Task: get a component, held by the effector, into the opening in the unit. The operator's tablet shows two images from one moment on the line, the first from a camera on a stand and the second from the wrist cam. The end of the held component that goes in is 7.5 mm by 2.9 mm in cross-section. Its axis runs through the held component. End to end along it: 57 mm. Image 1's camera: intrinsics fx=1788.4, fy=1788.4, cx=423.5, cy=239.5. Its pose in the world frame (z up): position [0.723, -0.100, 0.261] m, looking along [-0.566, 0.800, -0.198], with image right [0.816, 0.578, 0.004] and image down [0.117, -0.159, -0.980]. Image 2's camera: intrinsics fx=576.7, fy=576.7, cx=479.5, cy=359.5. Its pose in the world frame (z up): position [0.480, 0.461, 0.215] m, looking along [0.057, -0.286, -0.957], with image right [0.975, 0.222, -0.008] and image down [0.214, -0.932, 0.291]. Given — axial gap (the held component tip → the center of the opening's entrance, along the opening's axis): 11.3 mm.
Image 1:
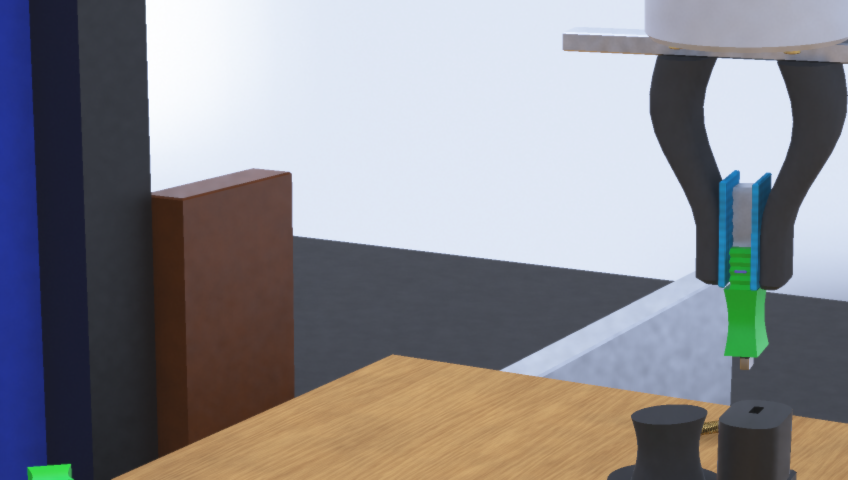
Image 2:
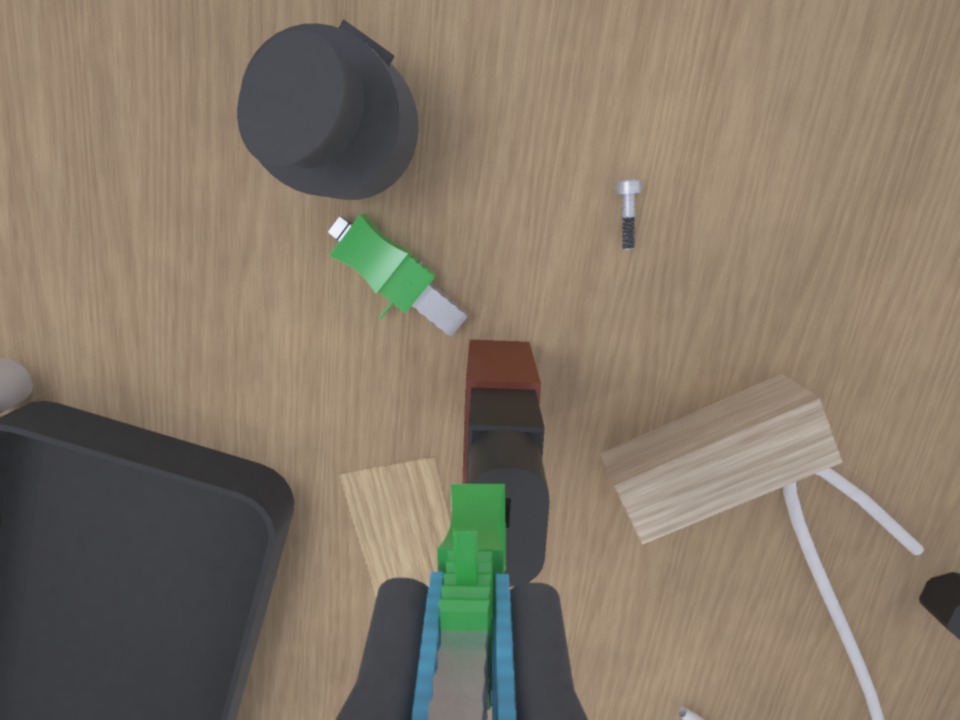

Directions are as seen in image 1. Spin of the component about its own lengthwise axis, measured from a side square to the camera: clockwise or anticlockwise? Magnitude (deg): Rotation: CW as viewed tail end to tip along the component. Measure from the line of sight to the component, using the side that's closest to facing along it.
11.2° clockwise
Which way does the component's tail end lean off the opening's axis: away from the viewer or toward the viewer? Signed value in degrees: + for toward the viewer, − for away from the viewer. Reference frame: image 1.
-1.2
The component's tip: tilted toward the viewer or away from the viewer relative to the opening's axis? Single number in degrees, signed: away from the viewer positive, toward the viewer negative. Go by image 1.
-1.2
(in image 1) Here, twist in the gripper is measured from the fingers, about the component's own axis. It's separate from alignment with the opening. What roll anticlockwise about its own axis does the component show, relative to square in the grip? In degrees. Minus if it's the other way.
3.4
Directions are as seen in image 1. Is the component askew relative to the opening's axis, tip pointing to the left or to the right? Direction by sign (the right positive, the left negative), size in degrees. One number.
2.4
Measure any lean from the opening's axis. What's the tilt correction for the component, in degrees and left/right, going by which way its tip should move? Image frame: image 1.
2.4° left
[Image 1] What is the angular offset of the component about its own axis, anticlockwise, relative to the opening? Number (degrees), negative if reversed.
3.4
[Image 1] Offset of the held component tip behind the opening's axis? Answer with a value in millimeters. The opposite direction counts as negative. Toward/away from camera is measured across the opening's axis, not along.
8
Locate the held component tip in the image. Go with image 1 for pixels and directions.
(746, 367)
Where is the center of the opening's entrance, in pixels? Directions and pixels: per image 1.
(756, 410)
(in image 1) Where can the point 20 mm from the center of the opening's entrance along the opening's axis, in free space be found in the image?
(759, 347)
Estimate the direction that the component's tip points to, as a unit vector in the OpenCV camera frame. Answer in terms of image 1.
[0.03, 0.98, 0.17]
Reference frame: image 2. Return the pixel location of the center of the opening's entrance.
(503, 512)
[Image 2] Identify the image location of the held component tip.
(480, 511)
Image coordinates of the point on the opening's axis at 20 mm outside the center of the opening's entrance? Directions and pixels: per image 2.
(506, 569)
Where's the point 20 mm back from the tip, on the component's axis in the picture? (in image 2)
(473, 574)
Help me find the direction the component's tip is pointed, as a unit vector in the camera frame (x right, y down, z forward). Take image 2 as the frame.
[0.05, -0.28, 0.96]
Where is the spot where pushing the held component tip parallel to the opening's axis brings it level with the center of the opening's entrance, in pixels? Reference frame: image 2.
(480, 484)
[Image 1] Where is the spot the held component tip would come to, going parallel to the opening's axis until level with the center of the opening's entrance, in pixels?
(745, 402)
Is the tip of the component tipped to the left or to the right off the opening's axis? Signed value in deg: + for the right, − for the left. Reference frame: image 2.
2.6
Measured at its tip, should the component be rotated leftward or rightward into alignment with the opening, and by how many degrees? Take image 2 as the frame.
Leftward, 2.6°
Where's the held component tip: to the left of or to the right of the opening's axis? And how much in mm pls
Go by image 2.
5 mm left
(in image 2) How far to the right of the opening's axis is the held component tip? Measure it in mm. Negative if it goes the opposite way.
-5
